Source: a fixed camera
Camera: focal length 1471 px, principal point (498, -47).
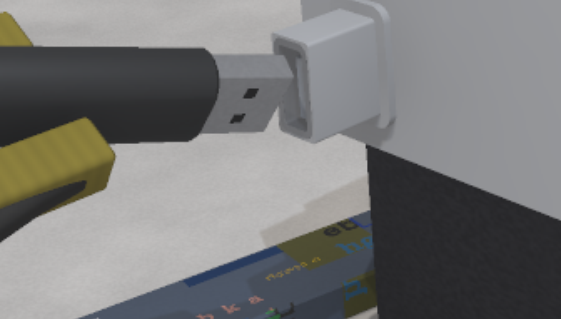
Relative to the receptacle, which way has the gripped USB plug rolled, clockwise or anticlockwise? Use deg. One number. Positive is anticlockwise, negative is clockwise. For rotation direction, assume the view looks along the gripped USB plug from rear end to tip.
-32

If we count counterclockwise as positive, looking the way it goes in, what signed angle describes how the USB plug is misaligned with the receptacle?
-32°

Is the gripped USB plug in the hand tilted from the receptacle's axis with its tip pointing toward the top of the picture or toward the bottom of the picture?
Down

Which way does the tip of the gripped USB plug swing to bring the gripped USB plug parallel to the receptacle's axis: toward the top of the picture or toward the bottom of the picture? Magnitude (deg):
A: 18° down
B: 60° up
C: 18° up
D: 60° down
C

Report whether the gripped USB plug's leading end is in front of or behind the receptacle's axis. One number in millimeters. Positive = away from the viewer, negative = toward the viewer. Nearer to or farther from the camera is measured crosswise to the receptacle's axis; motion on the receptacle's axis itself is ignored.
-0.9

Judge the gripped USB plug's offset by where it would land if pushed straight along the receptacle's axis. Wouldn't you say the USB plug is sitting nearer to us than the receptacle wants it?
Yes

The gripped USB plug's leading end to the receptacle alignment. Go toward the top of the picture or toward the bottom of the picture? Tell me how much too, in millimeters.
0.3 mm down

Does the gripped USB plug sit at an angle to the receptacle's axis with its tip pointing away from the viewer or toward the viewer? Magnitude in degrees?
3° toward

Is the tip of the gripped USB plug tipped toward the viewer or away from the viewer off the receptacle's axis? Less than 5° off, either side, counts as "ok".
ok
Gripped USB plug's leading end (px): (274, 93)
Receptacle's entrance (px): (293, 88)
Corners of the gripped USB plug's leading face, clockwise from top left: (284, 53), (295, 76), (264, 133), (254, 109)
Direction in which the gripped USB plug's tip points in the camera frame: [0.79, 0.05, 0.61]
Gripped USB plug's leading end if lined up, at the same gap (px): (272, 96)
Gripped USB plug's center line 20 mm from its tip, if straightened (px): (158, 139)
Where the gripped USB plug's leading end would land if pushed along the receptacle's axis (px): (295, 85)
